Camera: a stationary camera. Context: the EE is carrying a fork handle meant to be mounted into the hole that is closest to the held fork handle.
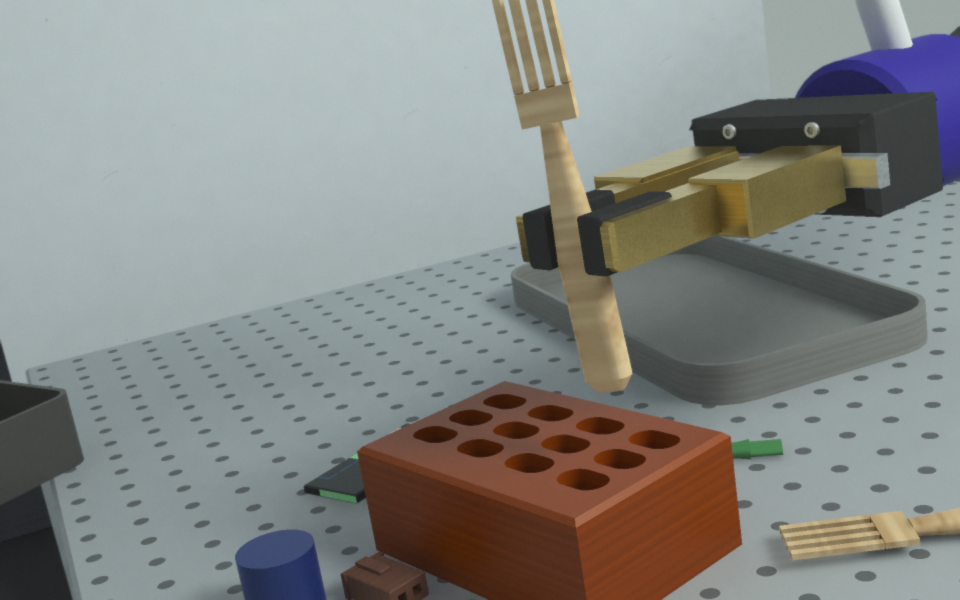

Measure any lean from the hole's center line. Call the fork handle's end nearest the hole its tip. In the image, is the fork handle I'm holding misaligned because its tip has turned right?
Yes
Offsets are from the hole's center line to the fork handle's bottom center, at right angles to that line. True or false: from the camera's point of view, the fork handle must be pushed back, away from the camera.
False
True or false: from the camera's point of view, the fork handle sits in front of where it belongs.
False
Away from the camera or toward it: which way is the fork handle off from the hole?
away
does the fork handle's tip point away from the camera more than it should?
no
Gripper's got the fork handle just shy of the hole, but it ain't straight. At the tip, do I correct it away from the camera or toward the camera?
Away
